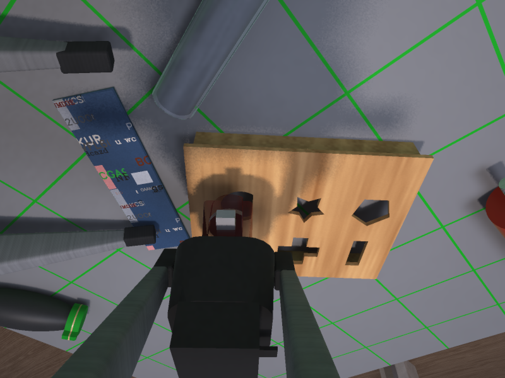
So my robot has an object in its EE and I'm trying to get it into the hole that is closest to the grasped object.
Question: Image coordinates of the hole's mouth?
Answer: [240, 206]

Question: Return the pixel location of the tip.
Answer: [231, 208]

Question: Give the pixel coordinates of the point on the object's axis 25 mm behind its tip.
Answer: [228, 248]

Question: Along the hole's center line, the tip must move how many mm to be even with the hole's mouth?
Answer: 4.4 mm

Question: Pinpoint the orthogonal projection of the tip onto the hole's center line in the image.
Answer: [240, 212]

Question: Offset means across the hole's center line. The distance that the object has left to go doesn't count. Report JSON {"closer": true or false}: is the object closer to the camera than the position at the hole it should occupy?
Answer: {"closer": true}

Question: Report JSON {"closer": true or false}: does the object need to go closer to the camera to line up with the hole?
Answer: {"closer": false}
